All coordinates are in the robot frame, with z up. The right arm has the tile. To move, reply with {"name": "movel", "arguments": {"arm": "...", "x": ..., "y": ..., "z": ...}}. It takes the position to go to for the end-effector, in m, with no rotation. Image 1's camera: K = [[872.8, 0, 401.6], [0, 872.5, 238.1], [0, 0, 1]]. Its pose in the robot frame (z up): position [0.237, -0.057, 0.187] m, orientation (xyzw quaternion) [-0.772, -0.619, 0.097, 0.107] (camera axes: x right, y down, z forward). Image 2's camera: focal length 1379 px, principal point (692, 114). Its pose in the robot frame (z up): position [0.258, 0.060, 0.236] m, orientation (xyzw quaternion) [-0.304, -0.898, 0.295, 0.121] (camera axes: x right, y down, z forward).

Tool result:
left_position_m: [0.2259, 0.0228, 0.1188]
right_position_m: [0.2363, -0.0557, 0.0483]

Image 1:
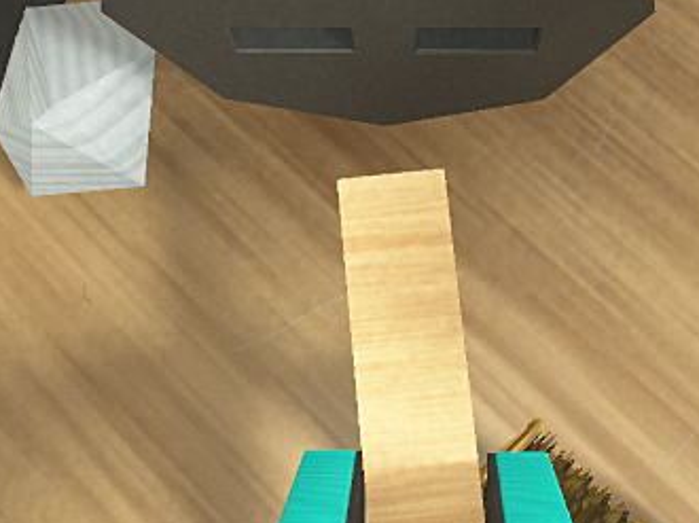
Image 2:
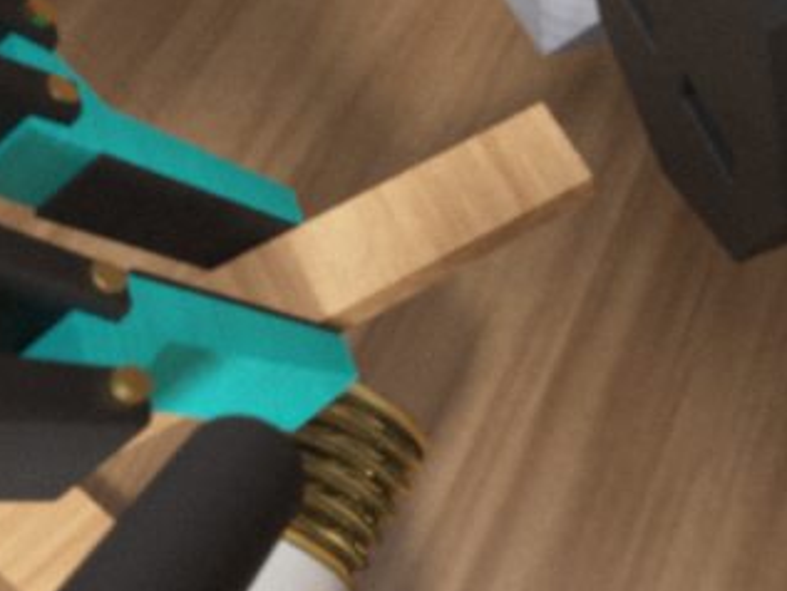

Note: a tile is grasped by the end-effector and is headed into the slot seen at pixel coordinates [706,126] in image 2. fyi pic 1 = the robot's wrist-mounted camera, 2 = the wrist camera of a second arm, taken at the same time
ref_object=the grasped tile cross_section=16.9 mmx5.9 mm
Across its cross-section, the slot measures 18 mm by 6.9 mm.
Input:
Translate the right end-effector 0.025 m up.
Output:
{"name": "movel", "arguments": {"arm": "right", "x": 0.2363, "y": -0.0557, "z": 0.0733}}
